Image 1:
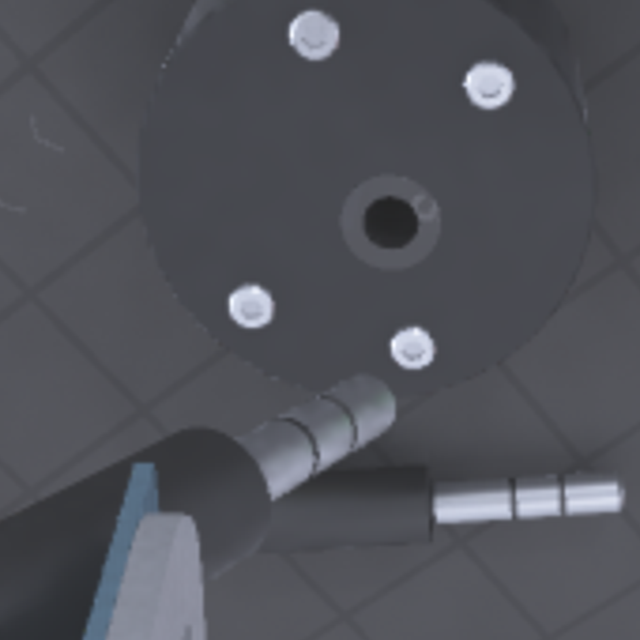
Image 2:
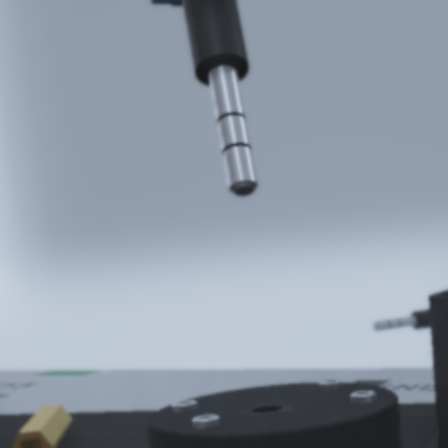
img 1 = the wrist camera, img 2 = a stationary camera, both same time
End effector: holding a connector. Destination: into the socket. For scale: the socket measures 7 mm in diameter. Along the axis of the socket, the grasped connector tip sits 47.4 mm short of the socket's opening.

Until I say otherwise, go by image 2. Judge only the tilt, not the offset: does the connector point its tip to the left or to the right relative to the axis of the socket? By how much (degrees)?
right, 4°

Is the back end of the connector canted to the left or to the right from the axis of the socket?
left

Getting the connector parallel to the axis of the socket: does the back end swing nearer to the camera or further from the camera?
nearer

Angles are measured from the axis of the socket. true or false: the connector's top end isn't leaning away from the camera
false
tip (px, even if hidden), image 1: [371, 402]
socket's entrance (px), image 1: [390, 223]
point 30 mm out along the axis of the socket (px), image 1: [380, 326]
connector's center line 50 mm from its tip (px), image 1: [67, 577]
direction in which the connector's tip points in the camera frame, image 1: [0.41, -0.35, 0.85]
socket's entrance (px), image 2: [267, 409]
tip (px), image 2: [244, 191]
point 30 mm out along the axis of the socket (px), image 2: [253, 273]
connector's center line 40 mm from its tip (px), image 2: [215, 32]
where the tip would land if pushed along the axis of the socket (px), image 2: [266, 409]
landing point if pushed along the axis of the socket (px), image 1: [390, 224]
